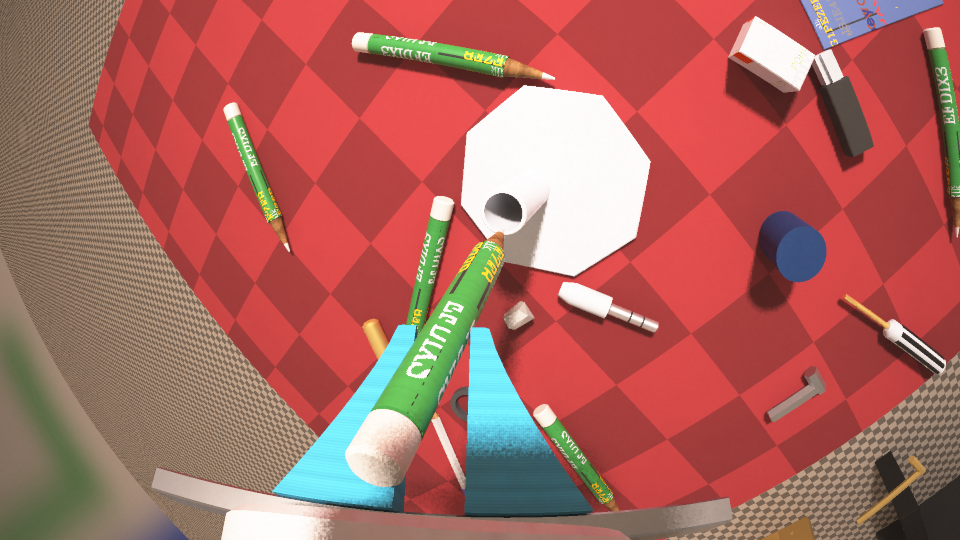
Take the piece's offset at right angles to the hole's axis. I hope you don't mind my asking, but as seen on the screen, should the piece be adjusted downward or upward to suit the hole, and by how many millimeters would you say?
Upward, 5 mm

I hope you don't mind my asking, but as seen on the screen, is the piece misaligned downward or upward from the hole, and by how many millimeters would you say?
Downward, 5 mm

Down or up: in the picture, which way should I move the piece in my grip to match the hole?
up

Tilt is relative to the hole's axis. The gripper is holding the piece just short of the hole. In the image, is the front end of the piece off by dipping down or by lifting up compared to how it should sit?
up

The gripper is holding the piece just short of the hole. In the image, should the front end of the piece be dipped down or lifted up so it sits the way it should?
down

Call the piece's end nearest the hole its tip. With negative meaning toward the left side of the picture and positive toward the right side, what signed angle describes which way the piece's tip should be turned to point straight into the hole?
+4°

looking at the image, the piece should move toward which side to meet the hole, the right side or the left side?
the left side

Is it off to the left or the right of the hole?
right
